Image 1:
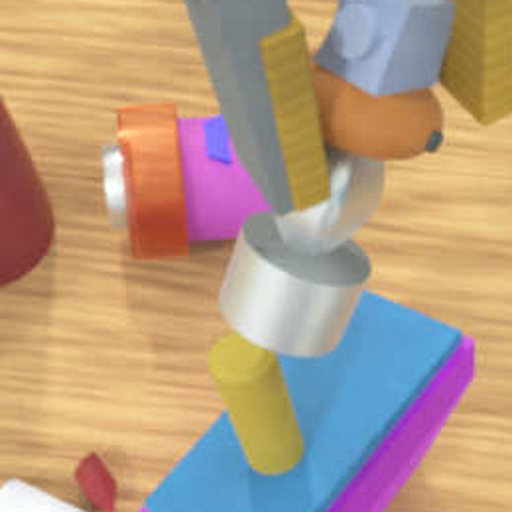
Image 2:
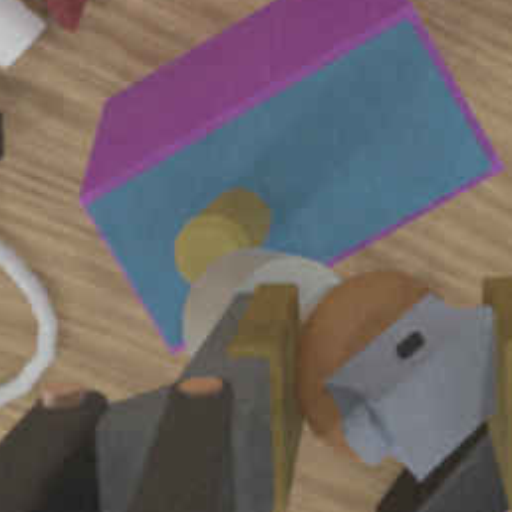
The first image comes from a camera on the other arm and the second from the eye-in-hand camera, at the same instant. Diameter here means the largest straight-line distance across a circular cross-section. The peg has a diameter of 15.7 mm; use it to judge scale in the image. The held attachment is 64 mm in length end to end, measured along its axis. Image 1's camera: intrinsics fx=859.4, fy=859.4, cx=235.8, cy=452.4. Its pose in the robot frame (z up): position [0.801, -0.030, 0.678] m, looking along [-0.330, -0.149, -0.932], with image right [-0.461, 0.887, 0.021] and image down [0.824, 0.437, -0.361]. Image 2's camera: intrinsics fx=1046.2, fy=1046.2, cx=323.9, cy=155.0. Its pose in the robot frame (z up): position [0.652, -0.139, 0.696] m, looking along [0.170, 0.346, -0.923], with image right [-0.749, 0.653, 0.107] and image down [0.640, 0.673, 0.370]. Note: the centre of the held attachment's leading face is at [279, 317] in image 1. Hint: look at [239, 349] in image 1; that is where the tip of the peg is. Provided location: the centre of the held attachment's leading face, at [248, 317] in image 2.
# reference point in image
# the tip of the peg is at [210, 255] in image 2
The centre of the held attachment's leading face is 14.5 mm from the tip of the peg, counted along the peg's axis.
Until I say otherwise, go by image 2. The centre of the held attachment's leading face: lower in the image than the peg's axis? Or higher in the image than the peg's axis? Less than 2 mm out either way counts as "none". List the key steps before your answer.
Leading end at [248, 317], peg at [210, 255]
Gap along the axis ≈ 14.5 mm
Pushed straight on, it lands at [257, 299]
Its miss has a component of 44.0 px down in the image
Scale that way ≈ 4.88 px/mm
Offset = 44.0 / 4.88 = 9.0 mm
Answer: lower

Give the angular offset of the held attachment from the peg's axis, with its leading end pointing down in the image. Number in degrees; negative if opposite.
4

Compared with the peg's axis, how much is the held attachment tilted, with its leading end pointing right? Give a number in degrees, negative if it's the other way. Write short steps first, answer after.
Leading end at [248, 317]
50 mm back along its center line: [397, 371]
If it were straight, that would be at [202, 409]
The difference has a component of 189.9 px right
At about 6.96 px/mm, that's 189.9 / 6.96 = 27.3 mm
Its tail end leans asin(27.3 / 50) = 33° that way, so its leading end points left
Answer: -33

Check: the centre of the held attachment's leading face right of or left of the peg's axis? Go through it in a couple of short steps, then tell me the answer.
Leading end at [248, 317], peg at [210, 255]
Gap along the axis ≈ 14.5 mm
Pushed straight on, it lands at [257, 299]
Its miss has a component of 45.8 px right
Scale that way ≈ 4.94 px/mm
Offset = 45.8 / 4.94 = 9.3 mm
Answer: right
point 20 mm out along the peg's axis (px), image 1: [217, 288]
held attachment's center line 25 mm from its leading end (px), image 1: [322, 208]
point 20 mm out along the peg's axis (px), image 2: [193, 276]
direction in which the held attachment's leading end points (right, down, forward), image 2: [-0.50, -0.02, 0.87]
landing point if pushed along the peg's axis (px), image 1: [292, 360]
